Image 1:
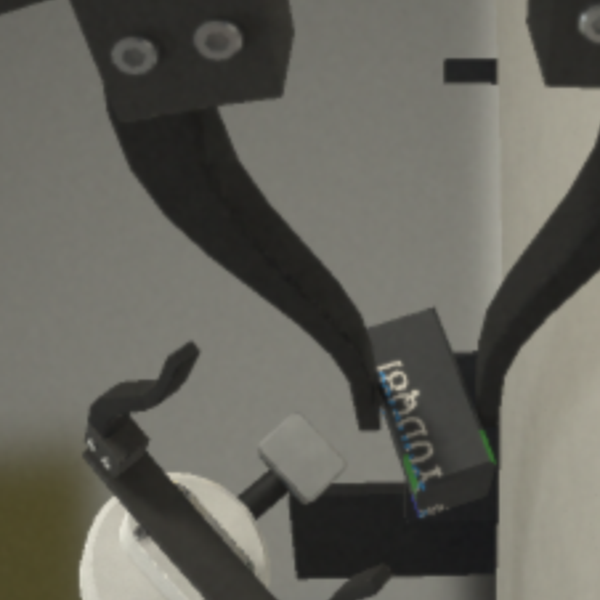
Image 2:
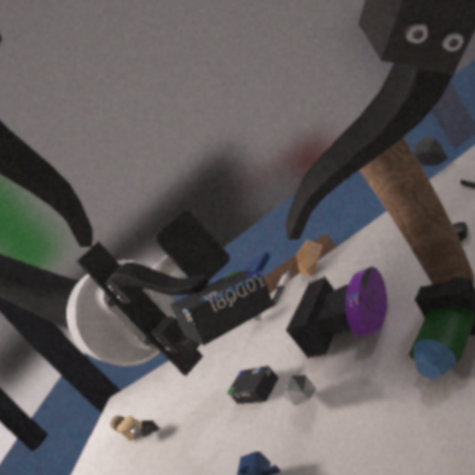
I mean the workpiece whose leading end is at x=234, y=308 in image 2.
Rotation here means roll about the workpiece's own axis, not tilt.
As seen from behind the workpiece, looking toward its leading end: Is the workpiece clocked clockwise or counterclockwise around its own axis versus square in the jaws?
Counterclockwise

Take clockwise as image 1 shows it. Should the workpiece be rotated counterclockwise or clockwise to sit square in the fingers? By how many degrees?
17 deg clockwise

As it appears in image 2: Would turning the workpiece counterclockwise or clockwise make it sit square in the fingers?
Counterclockwise

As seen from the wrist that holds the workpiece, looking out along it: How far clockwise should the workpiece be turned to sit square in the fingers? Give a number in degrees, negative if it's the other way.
17
